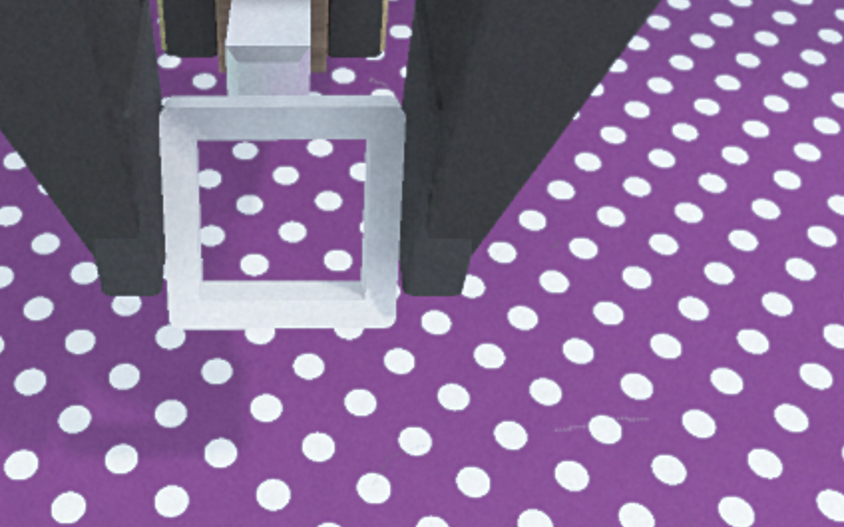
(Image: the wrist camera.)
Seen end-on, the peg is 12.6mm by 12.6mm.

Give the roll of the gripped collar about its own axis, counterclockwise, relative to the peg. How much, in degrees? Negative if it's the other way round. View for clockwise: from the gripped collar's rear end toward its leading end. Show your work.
Across its leading end, its midline runs from (168, 207) to (394, 205)
Matched to the peg, that would run from (168, 207) to (394, 205)
So it's rolled about 0°
=> 0

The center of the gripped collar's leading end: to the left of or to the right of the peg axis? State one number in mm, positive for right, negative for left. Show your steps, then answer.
Leading end at (281, 206), peg at (268, 89)
Gap along the axis ≈ 29.5 mm
Pushed straight on, it lands at (285, 91)
Its miss has a component of 17.4 px right
Scale that way ≈ 6.63 px/mm
Offset = 17.4 / 6.63 = 2.6 mm
=> 2.6

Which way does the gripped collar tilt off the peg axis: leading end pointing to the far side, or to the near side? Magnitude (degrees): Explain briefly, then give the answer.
If it were straight, the gripped collar would be seen about 36° from end-on
It's seen about 20° from end-on
Its rear end leans 36 - 20 = 16° to the near side, so its leading end points to the far side
=> far side, 16°

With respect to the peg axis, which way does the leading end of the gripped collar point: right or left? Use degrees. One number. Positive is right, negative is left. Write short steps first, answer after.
Leading end at (281, 206)
10 mm back along its center line: (282, 235)
If it were straight, that would be at (280, 256)
The difference has a component of 1.5 px right
At about 8.45 px/mm, that's 1.5 / 8.45 = 0.2 mm
Its rear end leans asin(0.2 / 10) = 1° that way, so its leading end points left
=> -1

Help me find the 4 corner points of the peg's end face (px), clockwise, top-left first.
(237, 62), (298, 62), (298, 115), (238, 115)

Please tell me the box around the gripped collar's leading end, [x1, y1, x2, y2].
[163, 94, 399, 308]

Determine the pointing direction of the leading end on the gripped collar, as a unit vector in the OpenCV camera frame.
[0.00, -0.39, 0.92]

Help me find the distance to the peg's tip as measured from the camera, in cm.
14.7 cm
